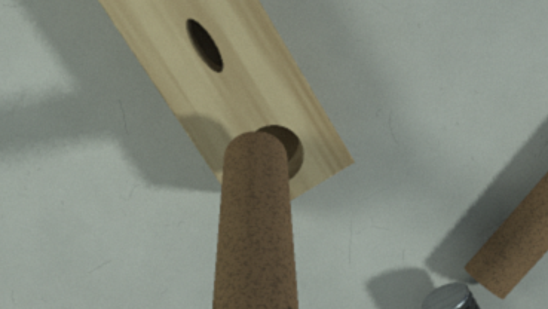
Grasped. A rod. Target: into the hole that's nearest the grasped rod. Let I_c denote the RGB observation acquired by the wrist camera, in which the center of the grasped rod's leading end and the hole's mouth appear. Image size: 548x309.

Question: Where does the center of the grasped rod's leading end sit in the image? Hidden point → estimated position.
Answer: [255, 159]
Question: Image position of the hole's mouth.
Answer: [273, 155]
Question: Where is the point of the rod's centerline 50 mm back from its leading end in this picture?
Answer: [255, 266]
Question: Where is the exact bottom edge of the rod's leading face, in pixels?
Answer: [255, 186]
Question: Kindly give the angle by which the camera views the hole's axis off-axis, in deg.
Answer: 13 deg
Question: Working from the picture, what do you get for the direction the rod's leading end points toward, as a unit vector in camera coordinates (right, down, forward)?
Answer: [0.00, -0.59, 0.81]
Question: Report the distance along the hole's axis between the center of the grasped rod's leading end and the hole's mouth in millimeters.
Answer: Can't tell exactly when looking along the axis: roughly 2 to 24 mm. A look from the side would help.
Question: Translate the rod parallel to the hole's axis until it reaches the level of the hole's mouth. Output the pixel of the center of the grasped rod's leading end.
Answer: [254, 149]
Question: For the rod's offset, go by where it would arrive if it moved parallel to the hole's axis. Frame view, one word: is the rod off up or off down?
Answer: up
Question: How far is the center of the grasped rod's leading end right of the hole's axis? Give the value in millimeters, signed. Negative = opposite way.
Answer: -6.1
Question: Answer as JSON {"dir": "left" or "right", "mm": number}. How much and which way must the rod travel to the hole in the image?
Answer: {"dir": "right", "mm": 6.1}
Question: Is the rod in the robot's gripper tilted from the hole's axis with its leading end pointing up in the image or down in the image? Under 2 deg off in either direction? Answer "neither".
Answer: up
